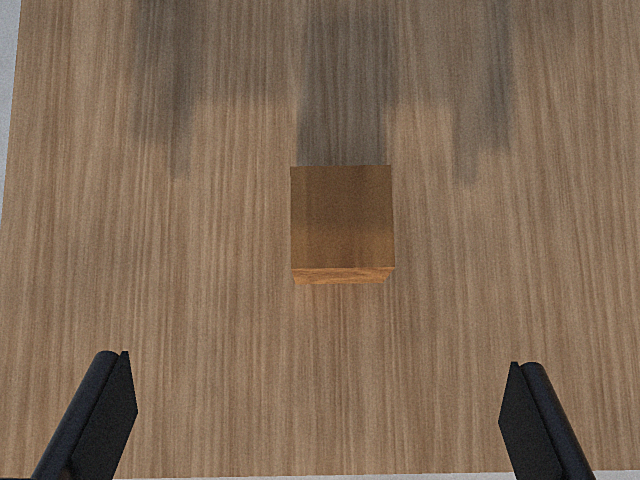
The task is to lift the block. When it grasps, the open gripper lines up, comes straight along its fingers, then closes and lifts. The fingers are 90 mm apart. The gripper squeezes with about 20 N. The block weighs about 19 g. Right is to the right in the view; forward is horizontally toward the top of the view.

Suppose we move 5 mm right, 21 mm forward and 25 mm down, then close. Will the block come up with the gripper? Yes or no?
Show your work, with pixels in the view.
Open fingertips: (180, 306) and (490, 314)
Their height above the table: 30 mm
Way in: clear.
Between the pads: nothing. They close 6 mm short of it.
Answer: No

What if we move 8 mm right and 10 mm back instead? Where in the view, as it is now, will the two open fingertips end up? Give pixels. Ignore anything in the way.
(165, 424) and (540, 435)

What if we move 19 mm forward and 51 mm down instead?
(183, 319) and (454, 327)

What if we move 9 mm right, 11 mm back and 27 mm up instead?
(133, 442) and (592, 455)

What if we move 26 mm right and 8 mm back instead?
(240, 414) and (614, 425)

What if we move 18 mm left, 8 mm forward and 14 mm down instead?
(85, 350) and (419, 359)

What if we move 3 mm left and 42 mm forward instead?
(130, 214) and (480, 223)

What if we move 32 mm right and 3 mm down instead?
(266, 381) and (629, 391)
